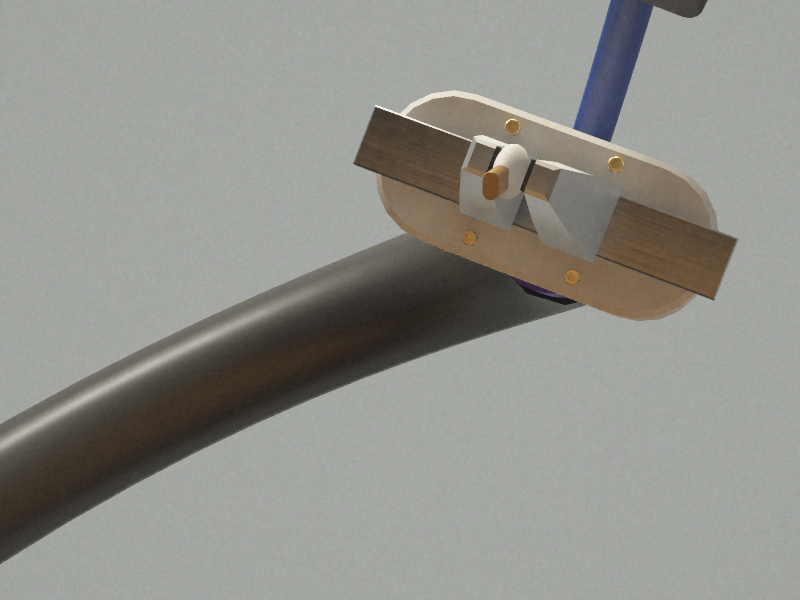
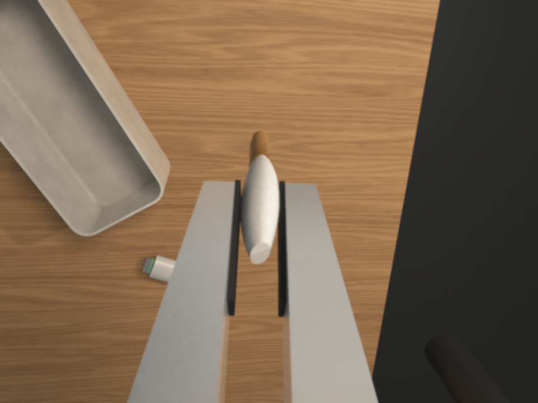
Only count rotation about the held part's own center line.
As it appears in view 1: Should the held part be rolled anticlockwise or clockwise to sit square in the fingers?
Clockwise

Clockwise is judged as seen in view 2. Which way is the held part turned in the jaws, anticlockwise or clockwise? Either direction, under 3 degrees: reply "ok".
Clockwise
